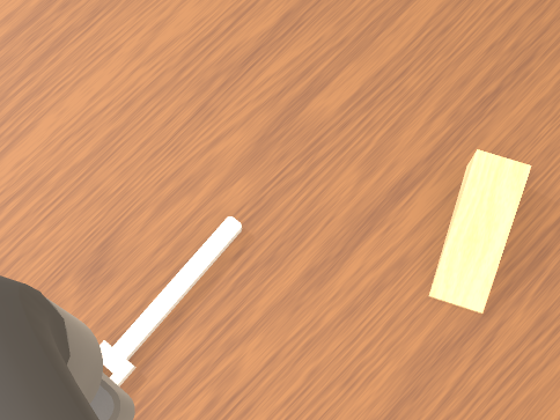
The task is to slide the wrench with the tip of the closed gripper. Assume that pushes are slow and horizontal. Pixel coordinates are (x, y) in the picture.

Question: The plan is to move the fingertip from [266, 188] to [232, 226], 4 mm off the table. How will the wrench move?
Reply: It slides along with almost no turn.
